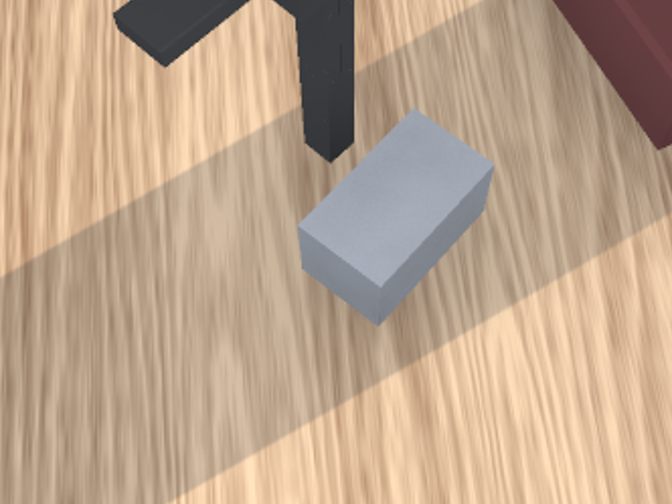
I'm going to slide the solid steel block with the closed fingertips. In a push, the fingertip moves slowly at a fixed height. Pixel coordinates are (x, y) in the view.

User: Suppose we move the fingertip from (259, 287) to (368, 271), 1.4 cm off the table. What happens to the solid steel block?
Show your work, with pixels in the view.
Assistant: In the view, it goes mostly right.
The center of mass is at (396, 217).
The push's line passes below the center of mass.
Pushing right, below the center of mass, turns it counterclockwise.
Answer: It slides, and turns counterclockwise by about 10° (seen from above).
